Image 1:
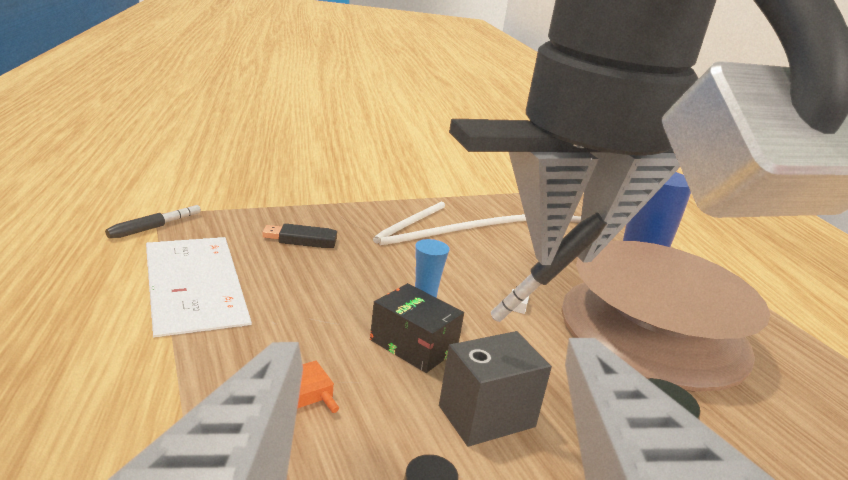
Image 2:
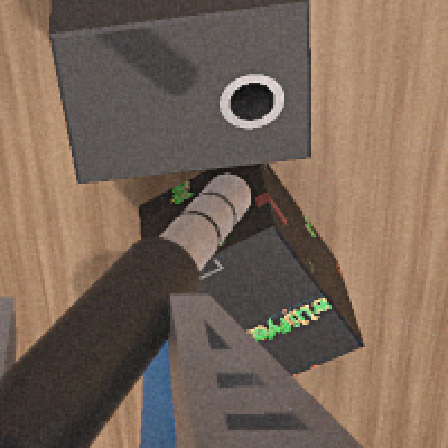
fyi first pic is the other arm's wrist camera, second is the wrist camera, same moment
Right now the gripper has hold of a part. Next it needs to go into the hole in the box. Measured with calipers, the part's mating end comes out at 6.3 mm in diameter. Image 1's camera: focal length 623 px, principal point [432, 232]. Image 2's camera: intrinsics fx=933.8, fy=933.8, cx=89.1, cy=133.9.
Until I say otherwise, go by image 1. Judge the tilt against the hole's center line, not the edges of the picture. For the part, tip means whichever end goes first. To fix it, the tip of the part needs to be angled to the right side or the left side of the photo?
It needs to be angled to the right side.
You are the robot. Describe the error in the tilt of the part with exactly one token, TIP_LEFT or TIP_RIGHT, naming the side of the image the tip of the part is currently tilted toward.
TIP_LEFT
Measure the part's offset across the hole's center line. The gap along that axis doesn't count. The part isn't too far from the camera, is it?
Yes, it is.
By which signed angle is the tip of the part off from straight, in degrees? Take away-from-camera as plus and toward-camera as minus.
+4°
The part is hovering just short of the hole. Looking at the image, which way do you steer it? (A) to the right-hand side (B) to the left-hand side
B
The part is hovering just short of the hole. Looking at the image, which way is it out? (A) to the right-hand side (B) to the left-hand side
A
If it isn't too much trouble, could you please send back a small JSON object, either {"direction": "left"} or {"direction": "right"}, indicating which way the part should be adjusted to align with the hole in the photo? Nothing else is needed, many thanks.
{"direction": "left"}
